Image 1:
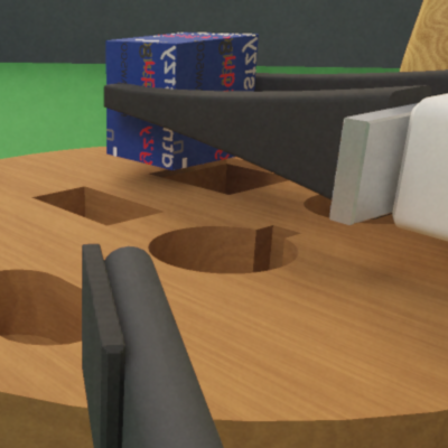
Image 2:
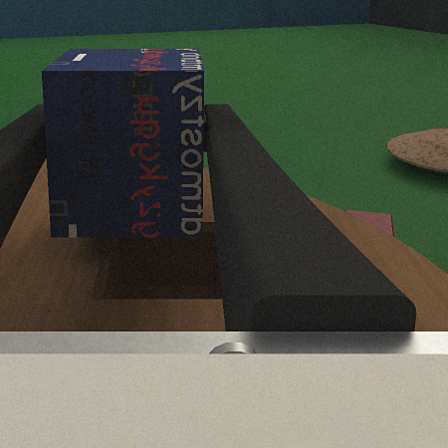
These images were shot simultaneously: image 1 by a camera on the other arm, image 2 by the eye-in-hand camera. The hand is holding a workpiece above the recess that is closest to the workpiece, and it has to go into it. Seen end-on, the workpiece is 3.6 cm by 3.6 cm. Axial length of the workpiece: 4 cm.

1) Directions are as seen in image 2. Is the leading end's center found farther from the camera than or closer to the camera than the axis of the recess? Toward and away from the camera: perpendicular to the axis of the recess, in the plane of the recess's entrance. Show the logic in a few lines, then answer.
Image 2: leading end at (132, 208), recess at (183, 255)
Image 1: leading end at (176, 154), recess at (228, 174)
Let g be the gap along the axis, d the offset away from image 2's camera, and s the offset to the right in image 2
s ≈ -13.1 mm
In image 2 it looks 12.3 mm out along the axis: 0.89 g + 0.45 d + 0.02 s = 12.3
In image 1 it looks -18.5 mm across the axis (right is positive): -0.75 d + 0.66 s = -18.5
Solving: g = 7.5 mm, d = 13.1 mm
Answer: Farther
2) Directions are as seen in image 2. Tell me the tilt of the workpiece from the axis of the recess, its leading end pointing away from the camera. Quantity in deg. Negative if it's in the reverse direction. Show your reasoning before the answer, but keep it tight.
If it were straight, the workpiece would be seen about 67° from end-on
It's seen about 67° from end-on
Its tail end leans 67 - 67 = 0°
Answer: 0
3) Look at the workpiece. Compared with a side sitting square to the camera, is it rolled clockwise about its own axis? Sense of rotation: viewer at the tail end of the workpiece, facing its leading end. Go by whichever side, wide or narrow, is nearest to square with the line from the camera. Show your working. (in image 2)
Across its leading end, its midline runs from (64, 208) to (200, 208)
Square to the camera, that would run from (63, 210) to (199, 205)
So it's rolled about 5° clockwise
Answer: Yes
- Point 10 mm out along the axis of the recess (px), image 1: (229, 146)
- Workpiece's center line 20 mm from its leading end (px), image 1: (178, 97)
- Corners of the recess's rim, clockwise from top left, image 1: (155, 173), (227, 158), (304, 174), (228, 192)
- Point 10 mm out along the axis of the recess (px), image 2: (183, 218)
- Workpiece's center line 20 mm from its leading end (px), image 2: (130, 135)
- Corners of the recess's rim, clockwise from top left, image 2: (117, 225), (249, 225), (267, 294), (100, 294)
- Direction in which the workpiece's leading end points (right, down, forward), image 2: [0.00, 0.97, 0.25]
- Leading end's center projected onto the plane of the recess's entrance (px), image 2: (132, 233)
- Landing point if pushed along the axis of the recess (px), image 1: (175, 174)
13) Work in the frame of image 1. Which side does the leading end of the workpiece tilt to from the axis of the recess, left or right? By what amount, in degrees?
0 degrees
